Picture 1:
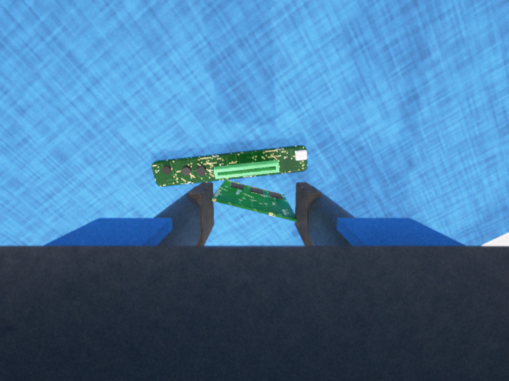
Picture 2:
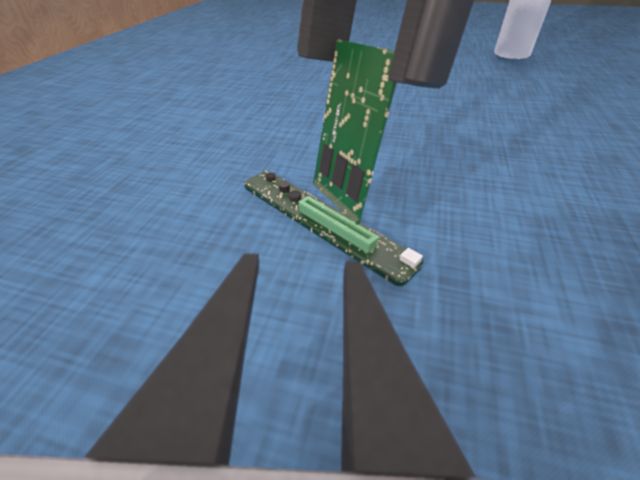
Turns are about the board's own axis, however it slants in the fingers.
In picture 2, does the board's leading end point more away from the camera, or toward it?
Away

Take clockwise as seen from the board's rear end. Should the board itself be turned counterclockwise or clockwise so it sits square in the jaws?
Counterclockwise
